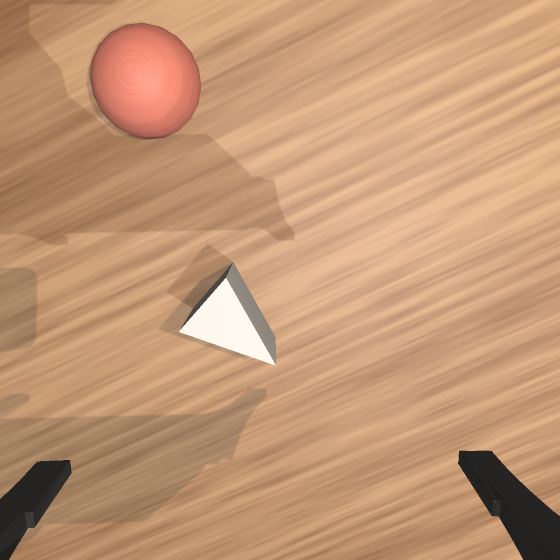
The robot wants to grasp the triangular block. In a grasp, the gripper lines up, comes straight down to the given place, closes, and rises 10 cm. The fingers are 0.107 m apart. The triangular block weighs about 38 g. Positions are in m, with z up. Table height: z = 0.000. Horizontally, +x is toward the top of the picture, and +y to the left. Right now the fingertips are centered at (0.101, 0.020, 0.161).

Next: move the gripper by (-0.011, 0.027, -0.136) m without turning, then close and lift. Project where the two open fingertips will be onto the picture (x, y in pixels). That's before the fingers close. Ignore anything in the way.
(126, 338) and (317, 334)

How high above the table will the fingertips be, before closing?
0.024 m

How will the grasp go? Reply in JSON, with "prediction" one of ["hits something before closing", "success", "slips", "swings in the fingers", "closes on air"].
{"prediction": "success"}

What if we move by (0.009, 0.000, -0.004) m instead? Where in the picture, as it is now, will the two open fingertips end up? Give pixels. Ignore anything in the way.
(75, 429) and (454, 420)

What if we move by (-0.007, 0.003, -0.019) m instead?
(89, 451) and (424, 443)

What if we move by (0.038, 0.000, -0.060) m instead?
(127, 283) and (406, 278)

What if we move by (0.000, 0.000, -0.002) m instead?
(75, 460) and (454, 451)

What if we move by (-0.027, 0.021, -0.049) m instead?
(76, 452) and (351, 446)

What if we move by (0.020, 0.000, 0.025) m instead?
(13, 453) and (510, 441)

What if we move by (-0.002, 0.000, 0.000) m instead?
(72, 471) and (457, 462)
